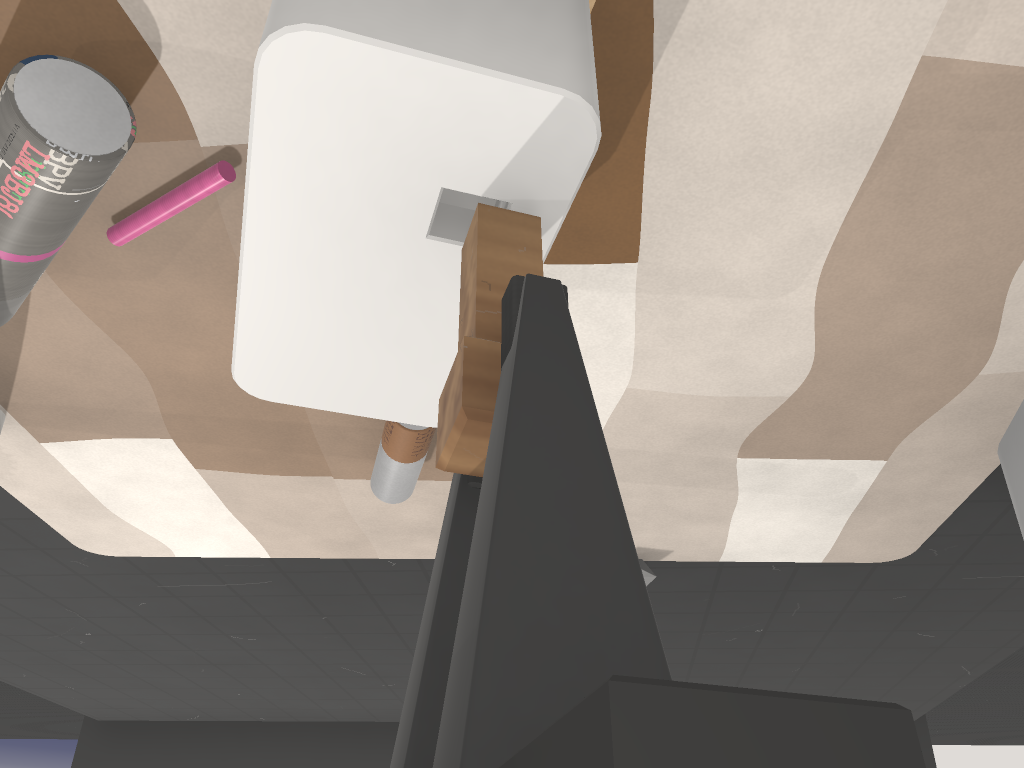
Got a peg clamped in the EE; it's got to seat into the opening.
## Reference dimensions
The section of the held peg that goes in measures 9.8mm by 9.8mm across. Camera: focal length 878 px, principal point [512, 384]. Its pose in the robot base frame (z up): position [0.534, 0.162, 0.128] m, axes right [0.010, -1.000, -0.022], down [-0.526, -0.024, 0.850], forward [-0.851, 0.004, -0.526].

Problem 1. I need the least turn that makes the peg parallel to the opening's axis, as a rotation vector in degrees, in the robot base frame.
[-1, -3, 0]
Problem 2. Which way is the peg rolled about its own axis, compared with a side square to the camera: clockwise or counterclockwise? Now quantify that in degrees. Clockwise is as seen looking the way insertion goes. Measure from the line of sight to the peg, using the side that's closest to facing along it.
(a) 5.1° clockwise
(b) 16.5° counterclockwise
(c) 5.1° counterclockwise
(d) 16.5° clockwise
d
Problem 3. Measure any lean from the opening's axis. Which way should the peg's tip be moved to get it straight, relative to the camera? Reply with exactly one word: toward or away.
toward
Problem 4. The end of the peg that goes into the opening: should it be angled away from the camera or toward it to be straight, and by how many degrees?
Toward the camera, 2.8°
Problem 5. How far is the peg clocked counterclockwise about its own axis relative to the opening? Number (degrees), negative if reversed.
-0.1
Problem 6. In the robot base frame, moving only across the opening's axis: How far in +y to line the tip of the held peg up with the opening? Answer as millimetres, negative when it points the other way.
5.0
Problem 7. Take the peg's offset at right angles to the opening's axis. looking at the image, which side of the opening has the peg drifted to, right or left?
right
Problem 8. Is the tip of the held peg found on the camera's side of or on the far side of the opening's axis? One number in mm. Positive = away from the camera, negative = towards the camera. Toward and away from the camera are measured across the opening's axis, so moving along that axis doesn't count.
1.5
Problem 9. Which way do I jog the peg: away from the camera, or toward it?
toward
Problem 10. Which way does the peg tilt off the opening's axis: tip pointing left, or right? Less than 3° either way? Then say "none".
none
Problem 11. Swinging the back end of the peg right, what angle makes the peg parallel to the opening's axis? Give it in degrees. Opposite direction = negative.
-0.5
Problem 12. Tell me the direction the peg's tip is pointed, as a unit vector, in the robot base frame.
[-0.12, 0.03, -0.99]
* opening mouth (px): [468, 221]
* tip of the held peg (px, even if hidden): [500, 231]
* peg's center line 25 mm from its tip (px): [500, 353]
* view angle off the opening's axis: 43.6°
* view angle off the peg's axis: 41.4°
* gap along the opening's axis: 0.4 mm
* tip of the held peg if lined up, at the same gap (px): [467, 222]
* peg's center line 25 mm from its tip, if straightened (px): [499, 359]
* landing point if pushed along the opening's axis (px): [500, 229]
